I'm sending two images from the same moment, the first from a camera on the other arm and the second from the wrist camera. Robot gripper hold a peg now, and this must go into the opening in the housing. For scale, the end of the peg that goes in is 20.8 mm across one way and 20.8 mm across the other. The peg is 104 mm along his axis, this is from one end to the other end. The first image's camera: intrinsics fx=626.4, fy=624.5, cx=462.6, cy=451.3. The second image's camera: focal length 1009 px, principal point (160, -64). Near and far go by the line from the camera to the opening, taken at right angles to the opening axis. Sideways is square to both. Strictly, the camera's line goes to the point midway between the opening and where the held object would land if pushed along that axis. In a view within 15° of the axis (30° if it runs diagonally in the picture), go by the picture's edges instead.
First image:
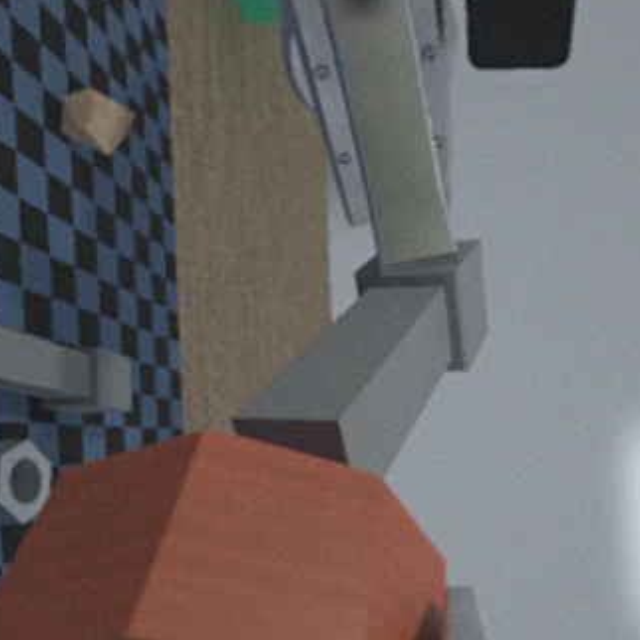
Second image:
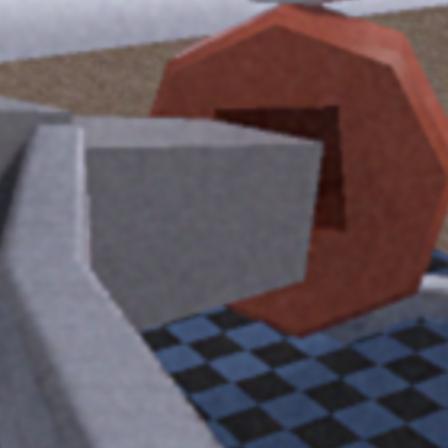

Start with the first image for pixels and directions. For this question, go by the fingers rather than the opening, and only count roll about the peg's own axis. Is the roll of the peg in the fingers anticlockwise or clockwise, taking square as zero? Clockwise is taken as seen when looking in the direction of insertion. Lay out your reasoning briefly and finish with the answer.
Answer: Across its tip, its midline runs from (246, 466) to (350, 471)
Square in the fingers, that would run from (244, 458) to (351, 479)
So it's rolled about 10° clockwise
=> Clockwise

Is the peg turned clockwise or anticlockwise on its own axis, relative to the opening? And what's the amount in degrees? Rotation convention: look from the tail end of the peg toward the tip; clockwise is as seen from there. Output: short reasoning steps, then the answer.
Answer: Across its tip, its midline runs from (246, 466) to (350, 471)
Matched to the opening, that would run from (244, 458) to (351, 479)
So it's rolled about 10° clockwise
=> Clockwise, 10 degrees

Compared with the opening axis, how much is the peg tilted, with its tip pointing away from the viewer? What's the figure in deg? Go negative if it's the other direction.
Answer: -11

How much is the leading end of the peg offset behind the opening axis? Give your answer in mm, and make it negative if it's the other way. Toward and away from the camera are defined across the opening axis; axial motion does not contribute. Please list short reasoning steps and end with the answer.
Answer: The first image: tip at (297, 468), opening at (272, 550)
The second image: tip at (252, 196), opening at (279, 169)
Let g be the gap along the axis, d the offset away from the first image's camera, and s the offset to the right in the first image
s ≈ 1.0 mm
In the first image it looks 15.0 mm out along the axis: 0.86 g - 0.5 d = 15.0
In the second image it looks 5.8 mm out along the axis: 0.29 g + 0.72 d - 0.63 s = 5.8
Solving: g = 18.3 mm, d = 1.5 mm
=> 1.5

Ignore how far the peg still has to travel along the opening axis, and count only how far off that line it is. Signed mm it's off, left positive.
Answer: -1.0 mm
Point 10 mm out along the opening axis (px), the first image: (284, 499)
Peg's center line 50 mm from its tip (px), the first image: (385, 356)
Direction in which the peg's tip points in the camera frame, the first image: [-0.22, 0.53, -0.82]
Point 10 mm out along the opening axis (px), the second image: (271, 185)
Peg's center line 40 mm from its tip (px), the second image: (114, 213)
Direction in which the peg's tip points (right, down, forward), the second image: [0.51, 0.17, 0.84]
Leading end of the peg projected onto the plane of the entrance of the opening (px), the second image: (269, 166)
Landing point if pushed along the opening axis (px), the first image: (277, 555)
